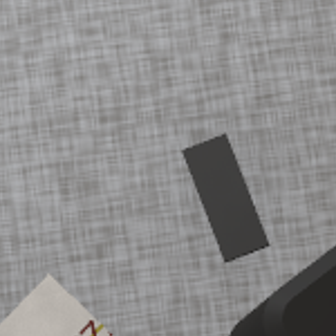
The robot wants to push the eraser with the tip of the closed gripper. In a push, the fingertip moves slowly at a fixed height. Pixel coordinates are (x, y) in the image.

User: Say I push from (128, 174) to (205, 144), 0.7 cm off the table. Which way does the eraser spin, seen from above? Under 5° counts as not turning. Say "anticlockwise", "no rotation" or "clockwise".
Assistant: clockwise
